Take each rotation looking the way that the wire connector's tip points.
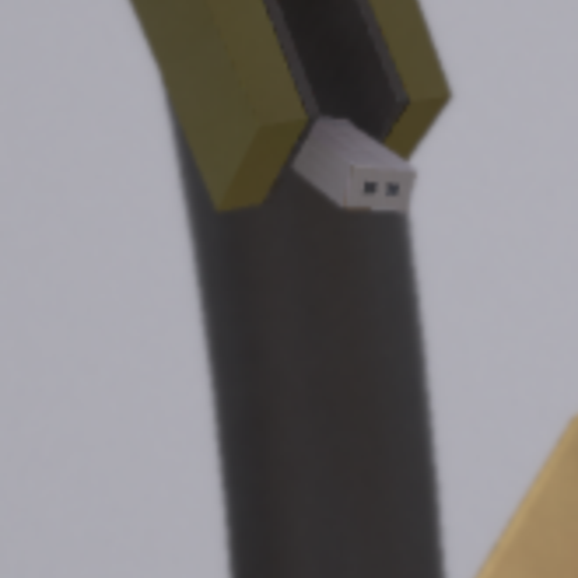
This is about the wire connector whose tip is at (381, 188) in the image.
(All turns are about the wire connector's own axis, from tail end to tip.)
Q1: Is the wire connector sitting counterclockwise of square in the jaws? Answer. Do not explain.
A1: Yes

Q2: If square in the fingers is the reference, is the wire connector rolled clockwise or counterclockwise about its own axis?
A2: Counterclockwise
